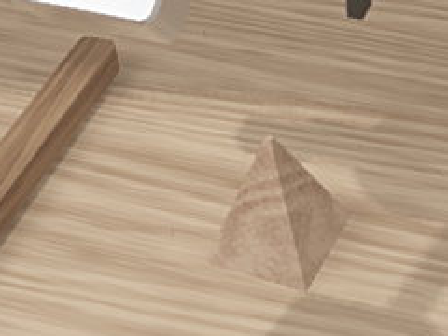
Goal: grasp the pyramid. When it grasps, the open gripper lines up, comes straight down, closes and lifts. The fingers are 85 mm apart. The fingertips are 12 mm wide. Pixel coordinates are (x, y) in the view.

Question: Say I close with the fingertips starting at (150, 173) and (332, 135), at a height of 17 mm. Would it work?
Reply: No.
